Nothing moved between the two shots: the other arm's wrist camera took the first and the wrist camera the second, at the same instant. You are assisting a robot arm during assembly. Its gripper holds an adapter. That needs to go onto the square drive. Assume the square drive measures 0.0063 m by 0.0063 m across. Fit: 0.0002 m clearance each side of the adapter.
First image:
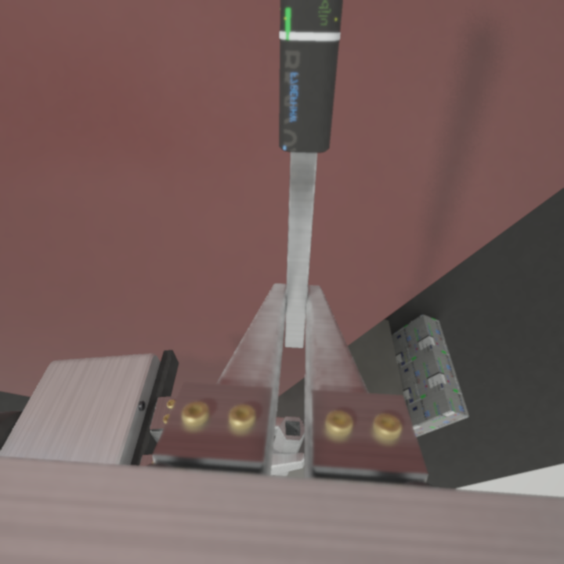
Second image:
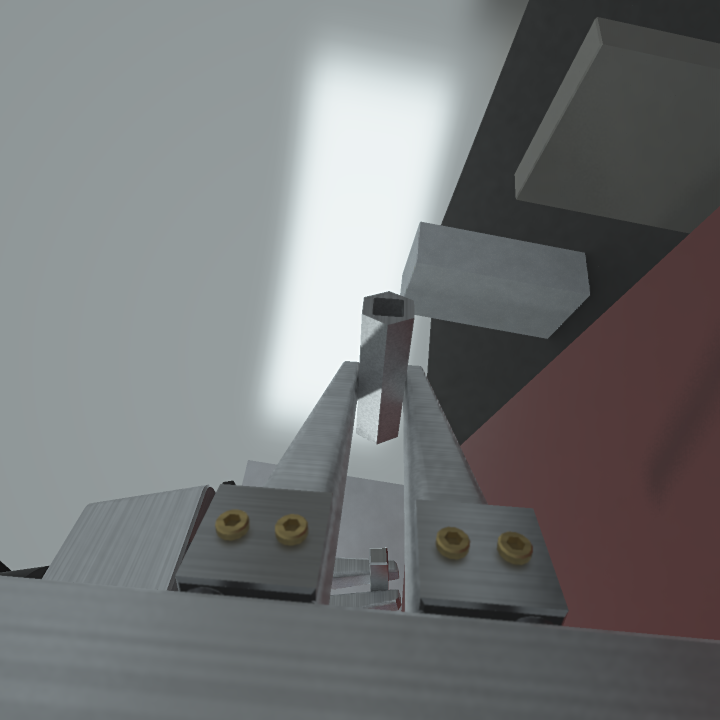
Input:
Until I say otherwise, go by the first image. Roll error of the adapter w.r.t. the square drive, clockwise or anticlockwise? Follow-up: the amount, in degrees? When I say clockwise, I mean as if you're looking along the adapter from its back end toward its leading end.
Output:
4° clockwise

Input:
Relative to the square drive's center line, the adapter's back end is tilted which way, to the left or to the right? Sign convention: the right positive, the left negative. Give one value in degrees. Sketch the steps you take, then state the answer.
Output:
Leading end at (292, 428)
20 mm back along its center line: (286, 447)
If it were straight, that would be at (291, 451)
The difference has a component of 5.6 px to the left
At about 2.09 px/mm, that's 5.6 / 2.09 = 2.7 mm
Its back end leans asin(2.7 / 20) = 8° that way, so its leading end points to the right
Final answer: -8

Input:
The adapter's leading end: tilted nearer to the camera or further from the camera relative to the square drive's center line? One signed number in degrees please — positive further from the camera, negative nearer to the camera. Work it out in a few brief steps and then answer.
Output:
Leading end at (292, 428)
20 mm back along its center line: (286, 447)
If it were straight, that would be at (291, 451)
The difference has a component of 2.8 px further from the camera
At about 2.02 px/mm, that's 2.8 / 2.02 = 1.4 mm
Its back end leans asin(1.4 / 20) = 4° that way, so its leading end points nearer to the camera
Final answer: -4

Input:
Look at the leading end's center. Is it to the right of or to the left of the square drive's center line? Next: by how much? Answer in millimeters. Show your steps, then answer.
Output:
Leading end at (292, 428), square drive at (294, 341)
Gap along the axis ≈ 56.0 mm
Pushed straight on, it lands at (297, 340)
Its miss has a component of 3.6 px to the right
Scale that way ≈ 2.85 px/mm
Offset = 3.6 / 2.85 = 1.3 mm
Final answer: 1.3 mm right

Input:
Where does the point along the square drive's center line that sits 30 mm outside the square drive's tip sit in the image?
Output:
(291, 393)

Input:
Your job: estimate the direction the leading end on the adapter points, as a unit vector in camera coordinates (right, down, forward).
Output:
[0.14, -0.73, -0.67]

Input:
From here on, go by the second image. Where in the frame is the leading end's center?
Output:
(377, 426)

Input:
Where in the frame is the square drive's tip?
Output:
(378, 555)

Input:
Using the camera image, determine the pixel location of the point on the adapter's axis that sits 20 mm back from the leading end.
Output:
(382, 372)

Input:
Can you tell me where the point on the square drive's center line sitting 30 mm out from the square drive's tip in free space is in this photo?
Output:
(377, 494)

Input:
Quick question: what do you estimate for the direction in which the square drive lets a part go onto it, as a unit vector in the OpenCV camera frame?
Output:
[0.03, 0.83, 0.55]

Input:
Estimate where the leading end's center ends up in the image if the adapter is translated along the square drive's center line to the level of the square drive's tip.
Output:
(379, 551)

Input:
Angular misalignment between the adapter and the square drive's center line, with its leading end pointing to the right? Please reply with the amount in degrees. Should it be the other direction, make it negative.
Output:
-4

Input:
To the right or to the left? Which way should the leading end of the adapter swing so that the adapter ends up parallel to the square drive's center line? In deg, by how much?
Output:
4° right
